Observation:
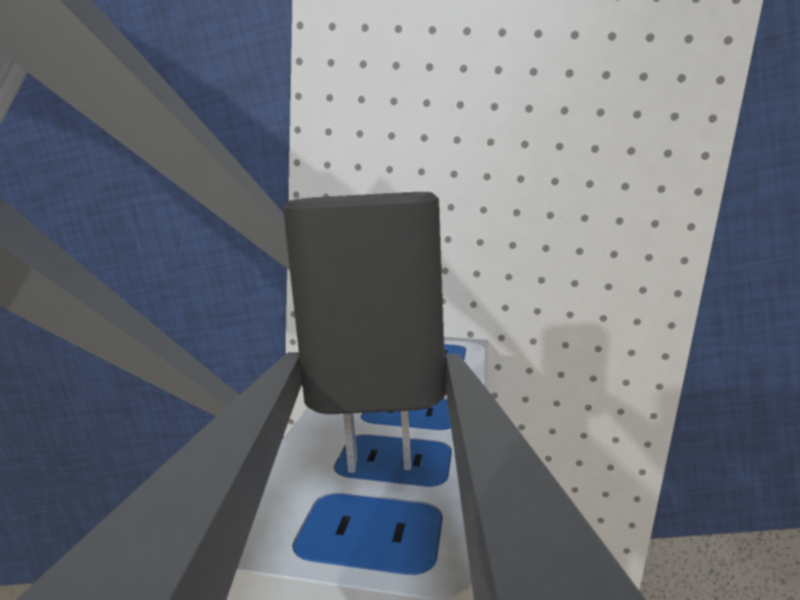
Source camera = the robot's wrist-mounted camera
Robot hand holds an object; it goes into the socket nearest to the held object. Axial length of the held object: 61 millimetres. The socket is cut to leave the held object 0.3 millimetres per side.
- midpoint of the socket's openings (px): [370, 528]
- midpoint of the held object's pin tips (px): [380, 464]
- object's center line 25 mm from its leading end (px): [373, 363]
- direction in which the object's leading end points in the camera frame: [0.05, 0.97, 0.25]
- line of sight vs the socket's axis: 53 deg
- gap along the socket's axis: 12 mm
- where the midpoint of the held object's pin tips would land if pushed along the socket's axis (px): [379, 508]
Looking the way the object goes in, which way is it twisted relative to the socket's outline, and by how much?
Counterclockwise, 9°
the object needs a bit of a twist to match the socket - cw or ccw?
cw
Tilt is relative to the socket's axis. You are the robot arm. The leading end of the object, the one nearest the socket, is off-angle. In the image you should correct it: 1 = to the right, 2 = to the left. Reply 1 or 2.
2
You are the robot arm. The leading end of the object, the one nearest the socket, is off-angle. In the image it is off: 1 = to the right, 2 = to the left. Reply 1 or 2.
1
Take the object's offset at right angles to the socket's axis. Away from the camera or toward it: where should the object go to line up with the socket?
Toward it
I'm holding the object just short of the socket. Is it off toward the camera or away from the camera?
It's off away from the camera.
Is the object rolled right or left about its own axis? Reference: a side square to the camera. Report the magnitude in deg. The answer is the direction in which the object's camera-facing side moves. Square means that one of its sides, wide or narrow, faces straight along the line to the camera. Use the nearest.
4 deg left
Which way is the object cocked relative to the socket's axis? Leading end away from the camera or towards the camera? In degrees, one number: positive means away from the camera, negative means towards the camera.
1
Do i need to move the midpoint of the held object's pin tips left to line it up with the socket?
yes
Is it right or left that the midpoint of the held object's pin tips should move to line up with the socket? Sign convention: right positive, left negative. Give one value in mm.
-2
